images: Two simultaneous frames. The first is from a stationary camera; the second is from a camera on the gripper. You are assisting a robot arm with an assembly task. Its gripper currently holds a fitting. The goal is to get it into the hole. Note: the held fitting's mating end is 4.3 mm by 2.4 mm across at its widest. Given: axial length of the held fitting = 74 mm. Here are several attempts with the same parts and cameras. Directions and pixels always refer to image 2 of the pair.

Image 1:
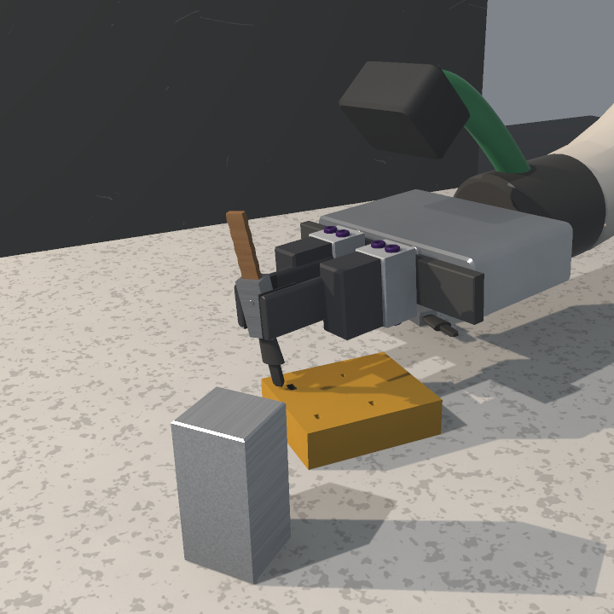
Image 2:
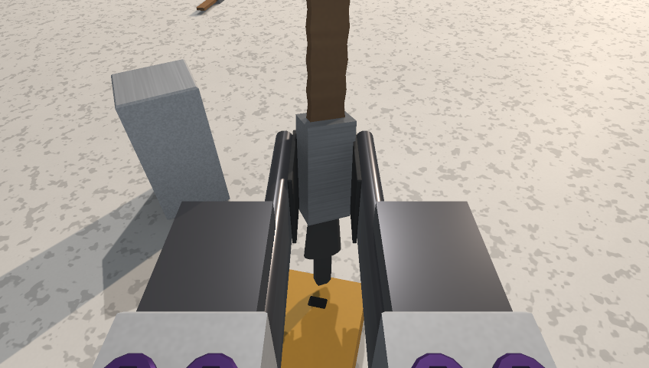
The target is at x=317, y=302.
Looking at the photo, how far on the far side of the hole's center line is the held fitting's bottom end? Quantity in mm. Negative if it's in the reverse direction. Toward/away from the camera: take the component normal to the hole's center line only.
5
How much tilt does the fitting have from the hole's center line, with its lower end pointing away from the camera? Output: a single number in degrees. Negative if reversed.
-10
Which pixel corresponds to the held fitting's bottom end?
x=322, y=282
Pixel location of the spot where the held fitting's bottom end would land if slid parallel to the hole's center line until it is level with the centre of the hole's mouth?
x=322, y=286

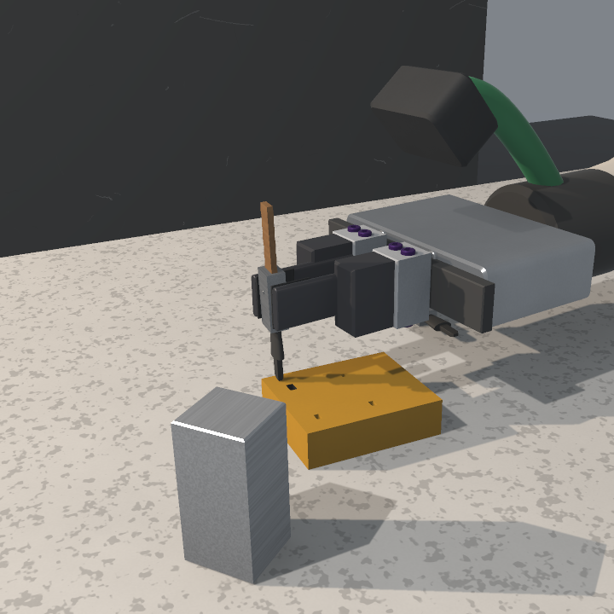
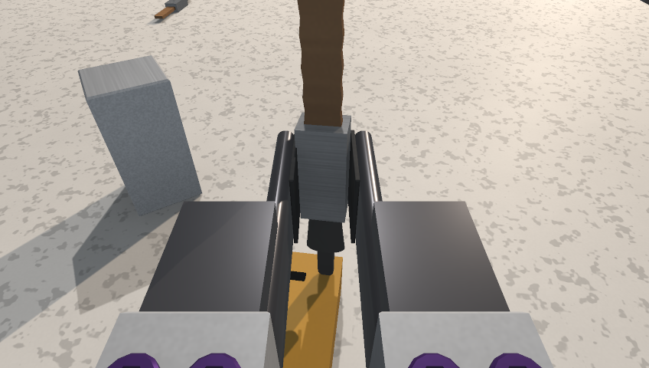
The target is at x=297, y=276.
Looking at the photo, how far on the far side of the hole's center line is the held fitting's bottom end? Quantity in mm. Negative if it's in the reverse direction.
0
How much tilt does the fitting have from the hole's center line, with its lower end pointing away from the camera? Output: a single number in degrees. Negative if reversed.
-2
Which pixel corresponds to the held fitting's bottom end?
x=326, y=272
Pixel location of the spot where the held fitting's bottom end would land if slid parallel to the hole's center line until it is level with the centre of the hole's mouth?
x=326, y=273

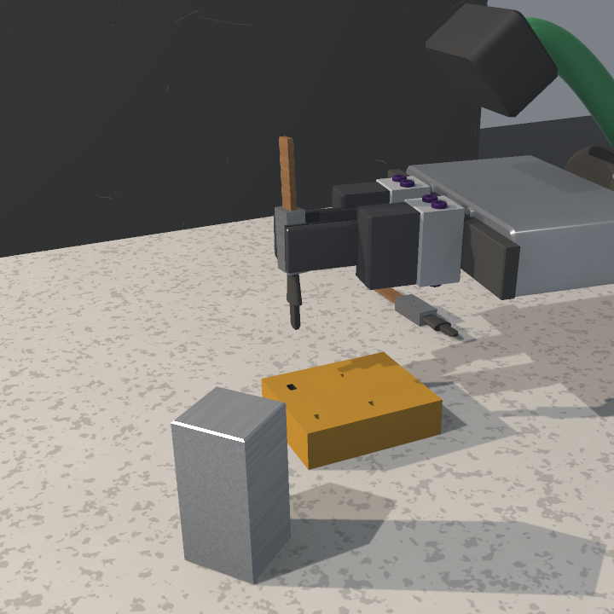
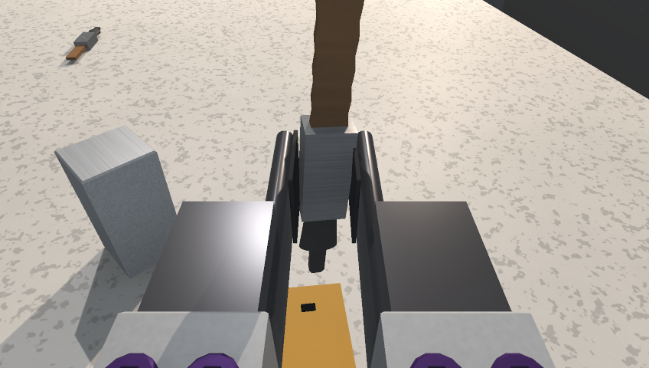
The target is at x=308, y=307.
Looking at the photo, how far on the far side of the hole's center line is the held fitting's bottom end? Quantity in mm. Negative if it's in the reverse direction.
-3
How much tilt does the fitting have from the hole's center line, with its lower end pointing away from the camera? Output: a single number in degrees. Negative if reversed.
0
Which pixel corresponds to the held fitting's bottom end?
x=315, y=270
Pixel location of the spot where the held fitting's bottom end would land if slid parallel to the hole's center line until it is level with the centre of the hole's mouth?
x=314, y=316

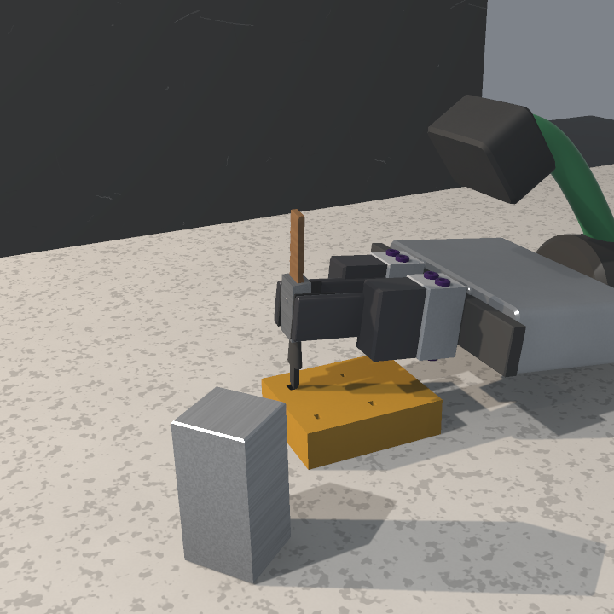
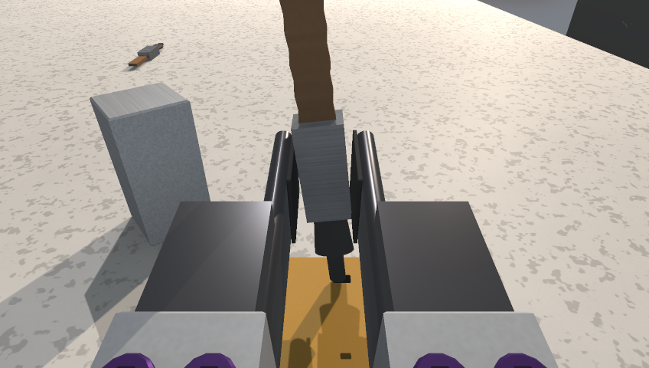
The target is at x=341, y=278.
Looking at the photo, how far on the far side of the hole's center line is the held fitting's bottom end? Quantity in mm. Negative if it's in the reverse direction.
-1
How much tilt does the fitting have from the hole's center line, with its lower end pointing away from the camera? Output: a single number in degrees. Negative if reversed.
1
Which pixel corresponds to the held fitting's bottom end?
x=338, y=279
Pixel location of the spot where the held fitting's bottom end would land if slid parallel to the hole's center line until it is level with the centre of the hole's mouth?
x=338, y=281

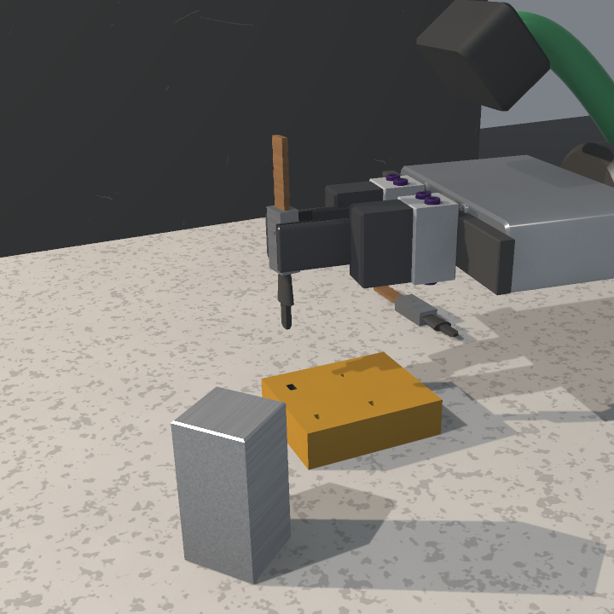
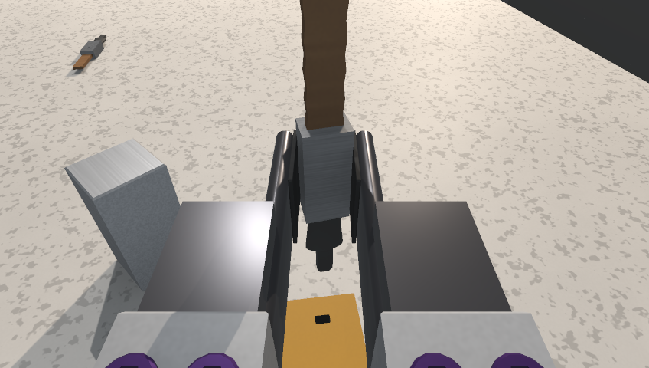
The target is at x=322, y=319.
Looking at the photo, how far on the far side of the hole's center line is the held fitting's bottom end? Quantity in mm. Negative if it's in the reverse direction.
1
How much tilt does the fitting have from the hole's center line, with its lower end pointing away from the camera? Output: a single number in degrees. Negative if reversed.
0
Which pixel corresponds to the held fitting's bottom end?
x=324, y=269
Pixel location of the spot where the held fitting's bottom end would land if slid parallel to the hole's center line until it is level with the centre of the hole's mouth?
x=324, y=316
